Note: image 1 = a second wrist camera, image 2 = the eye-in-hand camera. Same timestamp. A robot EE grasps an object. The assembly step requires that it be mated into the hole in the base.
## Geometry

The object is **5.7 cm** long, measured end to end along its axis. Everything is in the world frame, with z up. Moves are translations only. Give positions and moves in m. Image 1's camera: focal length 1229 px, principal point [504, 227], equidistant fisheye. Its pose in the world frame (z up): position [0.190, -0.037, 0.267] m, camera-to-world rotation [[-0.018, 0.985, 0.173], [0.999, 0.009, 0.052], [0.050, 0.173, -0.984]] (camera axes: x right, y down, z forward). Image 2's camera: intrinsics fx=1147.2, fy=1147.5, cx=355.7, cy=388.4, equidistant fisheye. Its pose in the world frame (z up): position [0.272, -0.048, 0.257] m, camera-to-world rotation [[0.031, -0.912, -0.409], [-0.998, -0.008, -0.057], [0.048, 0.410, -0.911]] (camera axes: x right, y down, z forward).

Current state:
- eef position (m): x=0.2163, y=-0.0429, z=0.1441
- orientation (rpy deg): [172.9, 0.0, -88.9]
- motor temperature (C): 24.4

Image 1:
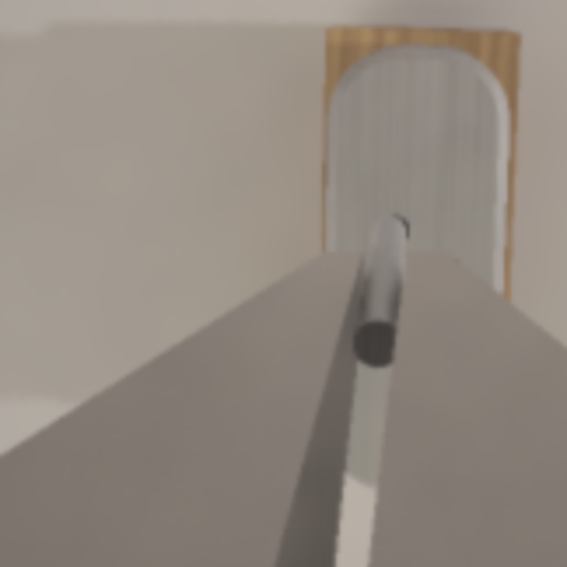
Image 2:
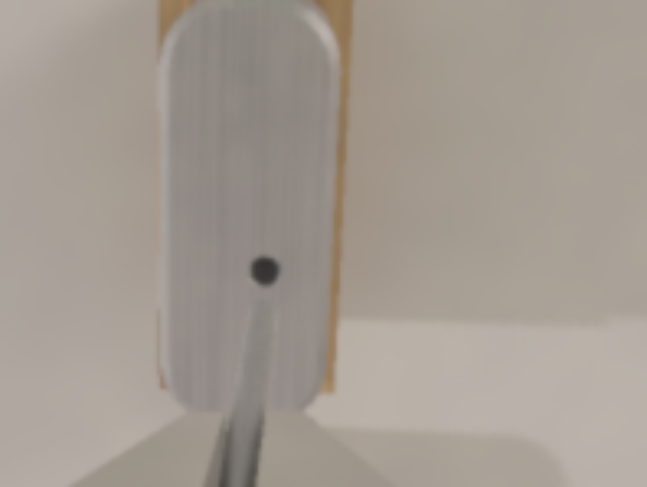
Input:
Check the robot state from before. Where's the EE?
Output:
x=0.2163, y=-0.0429, z=0.1441
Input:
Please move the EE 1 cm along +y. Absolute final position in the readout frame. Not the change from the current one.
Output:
x=0.2163, y=-0.0329, z=0.1441
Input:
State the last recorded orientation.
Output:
[172.9, 0.0, -88.9]
